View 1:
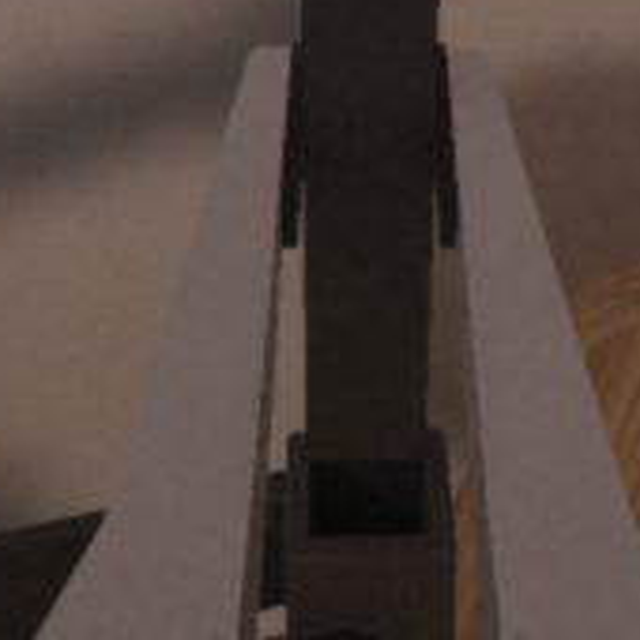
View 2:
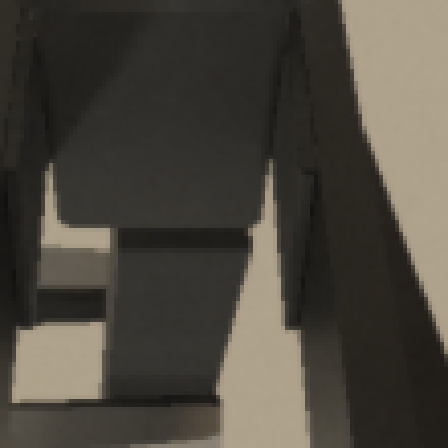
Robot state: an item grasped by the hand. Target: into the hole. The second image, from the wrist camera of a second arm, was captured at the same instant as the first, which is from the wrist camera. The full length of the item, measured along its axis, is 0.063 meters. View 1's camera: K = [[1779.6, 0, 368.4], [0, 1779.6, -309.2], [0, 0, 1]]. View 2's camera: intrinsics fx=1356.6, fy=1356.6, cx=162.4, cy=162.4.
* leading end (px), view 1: [365, 411]
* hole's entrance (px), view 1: [368, 488]
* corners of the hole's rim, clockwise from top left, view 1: [308, 444], [424, 441], [432, 534], [309, 538]
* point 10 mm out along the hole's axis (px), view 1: [368, 402]
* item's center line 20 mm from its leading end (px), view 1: [367, 241]
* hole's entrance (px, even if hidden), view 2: [159, 142]
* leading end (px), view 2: [182, 191]
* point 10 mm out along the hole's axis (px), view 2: [159, 206]
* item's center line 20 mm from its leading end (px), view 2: [166, 297]
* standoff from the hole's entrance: 7.2 mm
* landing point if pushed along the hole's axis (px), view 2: [184, 145]
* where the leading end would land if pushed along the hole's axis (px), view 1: [365, 472]

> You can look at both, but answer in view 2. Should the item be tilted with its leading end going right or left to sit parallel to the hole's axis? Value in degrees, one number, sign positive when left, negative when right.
3

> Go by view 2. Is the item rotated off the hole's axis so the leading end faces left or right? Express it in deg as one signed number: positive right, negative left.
3

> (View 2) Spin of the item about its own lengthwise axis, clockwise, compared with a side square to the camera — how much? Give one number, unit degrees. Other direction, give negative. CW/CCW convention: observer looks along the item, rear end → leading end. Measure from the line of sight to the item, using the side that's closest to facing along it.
10
